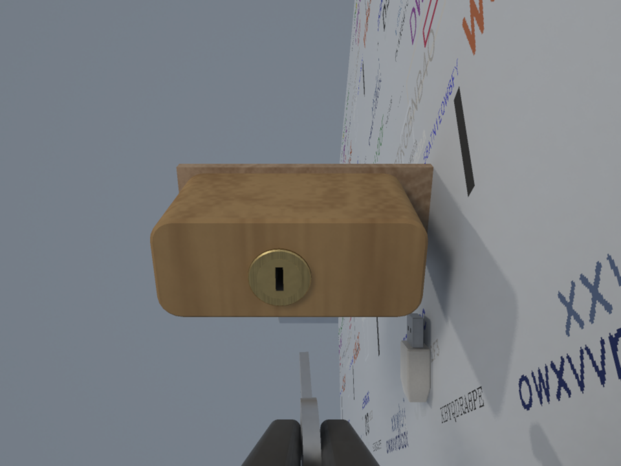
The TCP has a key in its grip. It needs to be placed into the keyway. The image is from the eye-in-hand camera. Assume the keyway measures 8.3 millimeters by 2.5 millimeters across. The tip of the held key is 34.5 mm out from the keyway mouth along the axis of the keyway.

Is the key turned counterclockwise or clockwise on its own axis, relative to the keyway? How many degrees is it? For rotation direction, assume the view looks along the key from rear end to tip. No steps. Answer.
0.0°
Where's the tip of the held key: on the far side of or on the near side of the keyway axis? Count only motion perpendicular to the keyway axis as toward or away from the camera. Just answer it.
far side
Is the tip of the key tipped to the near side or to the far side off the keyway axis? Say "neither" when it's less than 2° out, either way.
neither
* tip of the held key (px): (303, 357)
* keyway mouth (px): (279, 279)
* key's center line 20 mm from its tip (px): (307, 414)
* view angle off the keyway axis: 28.1°
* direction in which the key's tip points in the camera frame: [-0.05, -0.40, 0.92]
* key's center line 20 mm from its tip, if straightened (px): (302, 413)
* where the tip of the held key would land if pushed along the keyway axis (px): (304, 291)
